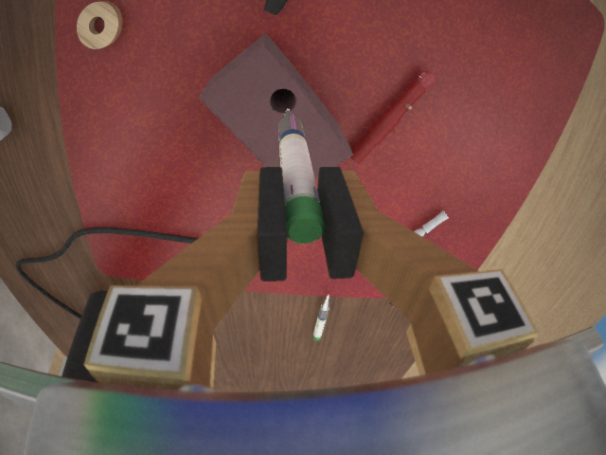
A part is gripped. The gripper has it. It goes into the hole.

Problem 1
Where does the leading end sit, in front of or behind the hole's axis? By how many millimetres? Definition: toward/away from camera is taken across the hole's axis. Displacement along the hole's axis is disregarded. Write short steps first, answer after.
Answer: Leading end at (287, 109), hole at (283, 101)
Gap along the axis ≈ 10.3 mm
Pushed straight in, it lands at (286, 102)
Its miss has a component of 2.1 px away from the viewer
Scale that way ≈ 1.8 px/mm
Offset = 2.1 / 1.8 = 1.2 mm
Final answer: Behind, 1.2 mm
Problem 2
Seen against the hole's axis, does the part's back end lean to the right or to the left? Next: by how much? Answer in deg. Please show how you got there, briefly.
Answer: Leading end at (287, 109)
50 mm back along its center line: (294, 155)
If it were straight, that would be at (294, 155)
The difference has a component of 0.0 px to the left
At about 2.84 px/mm, that's 0.0 / 2.84 = 0.0 mm
Its back end leans asin(0.0 / 50) = 0° that way
Final answer: 0 degrees
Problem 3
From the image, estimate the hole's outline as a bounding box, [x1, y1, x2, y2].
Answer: [270, 89, 296, 113]
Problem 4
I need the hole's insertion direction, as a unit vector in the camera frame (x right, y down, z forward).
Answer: [-0.09, -0.65, 0.76]
